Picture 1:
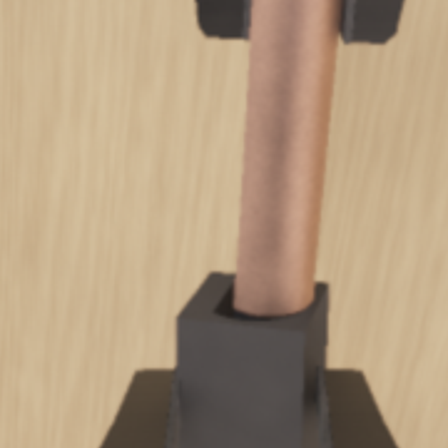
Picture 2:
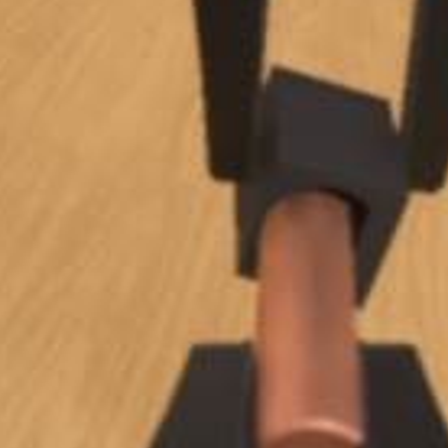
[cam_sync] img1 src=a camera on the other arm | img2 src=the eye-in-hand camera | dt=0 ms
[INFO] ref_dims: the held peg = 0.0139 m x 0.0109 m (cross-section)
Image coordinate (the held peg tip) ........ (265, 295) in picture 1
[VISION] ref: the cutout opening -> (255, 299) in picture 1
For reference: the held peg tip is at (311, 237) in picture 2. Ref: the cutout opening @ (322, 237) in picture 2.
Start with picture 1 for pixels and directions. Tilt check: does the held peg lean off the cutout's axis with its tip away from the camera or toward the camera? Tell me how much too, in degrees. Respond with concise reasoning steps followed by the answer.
If it were straight, the held peg would be seen about 67° from end-on
It's seen about 61° from end-on
Its tail end leans 67 - 61 = 6° toward the camera, so its tip points away from the camera
=> Away, 6°
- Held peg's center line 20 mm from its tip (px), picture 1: (275, 168)
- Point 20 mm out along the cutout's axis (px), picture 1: (256, 168)
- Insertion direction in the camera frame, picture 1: [0.00, 0.89, 0.46]
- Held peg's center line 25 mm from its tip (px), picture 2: (312, 317)
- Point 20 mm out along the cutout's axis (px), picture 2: (330, 315)
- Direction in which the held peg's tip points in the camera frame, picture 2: [-0.02, -0.47, 0.88]
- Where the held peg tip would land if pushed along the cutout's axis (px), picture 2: (310, 233)
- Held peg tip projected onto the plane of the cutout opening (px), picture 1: (265, 301)
